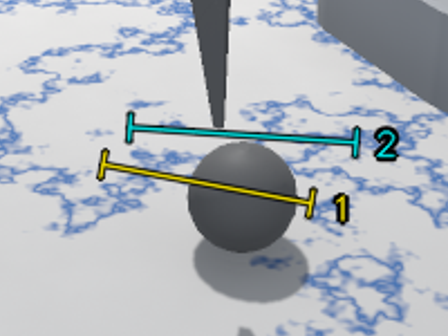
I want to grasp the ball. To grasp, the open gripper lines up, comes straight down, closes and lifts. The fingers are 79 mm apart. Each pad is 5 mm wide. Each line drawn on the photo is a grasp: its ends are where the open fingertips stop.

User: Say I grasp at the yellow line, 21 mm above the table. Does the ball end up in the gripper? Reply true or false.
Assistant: true
